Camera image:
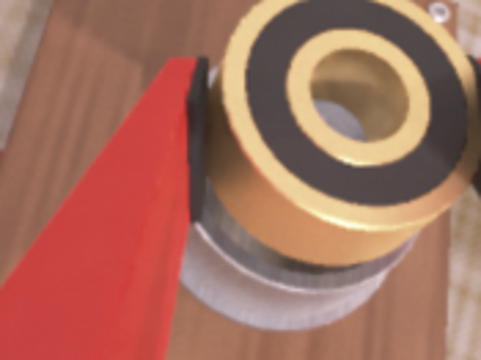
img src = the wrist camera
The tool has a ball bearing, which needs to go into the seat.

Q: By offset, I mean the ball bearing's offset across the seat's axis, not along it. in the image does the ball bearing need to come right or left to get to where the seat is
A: right
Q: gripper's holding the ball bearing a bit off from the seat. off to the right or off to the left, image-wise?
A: to the left
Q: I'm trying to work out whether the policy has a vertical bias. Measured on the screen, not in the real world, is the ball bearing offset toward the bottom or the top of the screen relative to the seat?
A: Bottom
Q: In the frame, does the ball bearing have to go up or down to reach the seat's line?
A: It has to go up in the frame.
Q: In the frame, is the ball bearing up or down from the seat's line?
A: It's down from the line in the frame.
